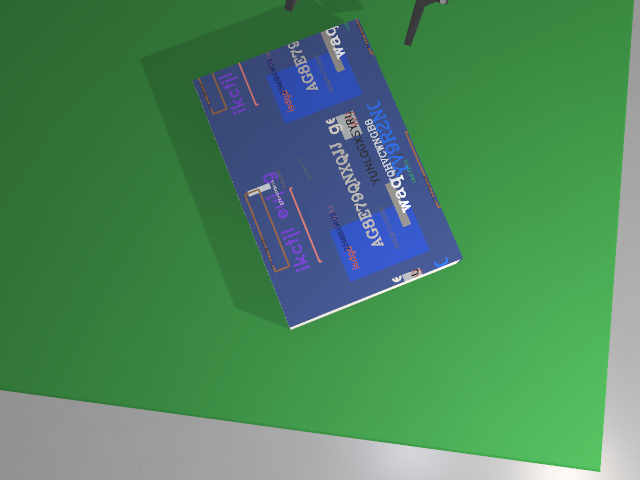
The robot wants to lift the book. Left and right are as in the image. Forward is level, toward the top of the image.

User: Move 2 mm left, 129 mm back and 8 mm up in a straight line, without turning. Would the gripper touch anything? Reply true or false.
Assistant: false
